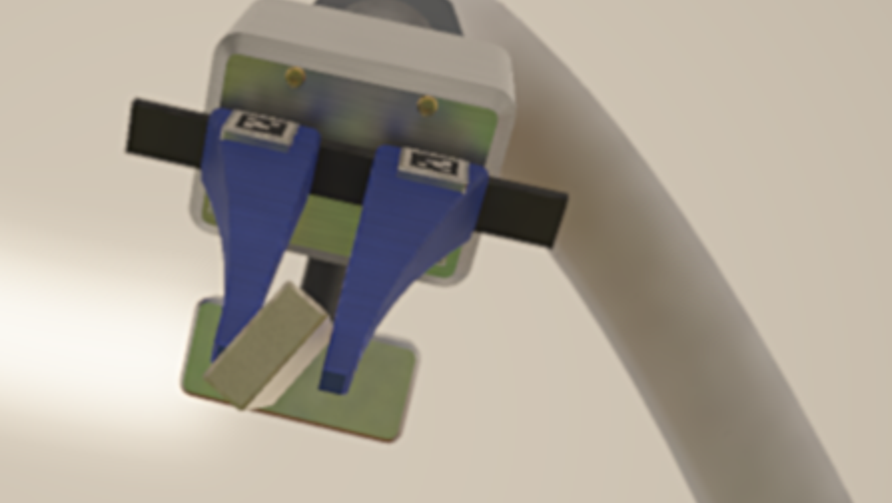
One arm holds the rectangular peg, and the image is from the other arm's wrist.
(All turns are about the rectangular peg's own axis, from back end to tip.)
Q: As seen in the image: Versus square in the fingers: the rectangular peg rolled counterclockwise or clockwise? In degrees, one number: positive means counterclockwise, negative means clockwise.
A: -29
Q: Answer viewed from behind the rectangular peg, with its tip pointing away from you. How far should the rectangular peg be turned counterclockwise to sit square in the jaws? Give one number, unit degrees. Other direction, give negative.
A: -29
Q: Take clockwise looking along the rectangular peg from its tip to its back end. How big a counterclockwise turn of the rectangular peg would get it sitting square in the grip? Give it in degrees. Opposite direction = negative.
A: 29
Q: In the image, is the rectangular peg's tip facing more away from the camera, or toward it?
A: toward
